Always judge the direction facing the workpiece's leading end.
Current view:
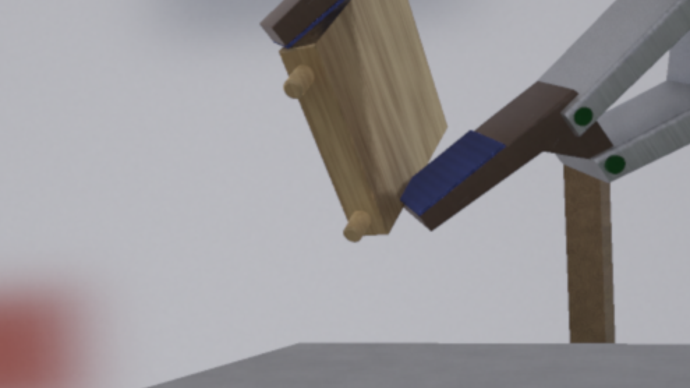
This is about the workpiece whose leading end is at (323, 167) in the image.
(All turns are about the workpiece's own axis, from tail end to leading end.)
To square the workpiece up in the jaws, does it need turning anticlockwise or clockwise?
anticlockwise

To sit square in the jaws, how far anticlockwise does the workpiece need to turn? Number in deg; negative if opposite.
19
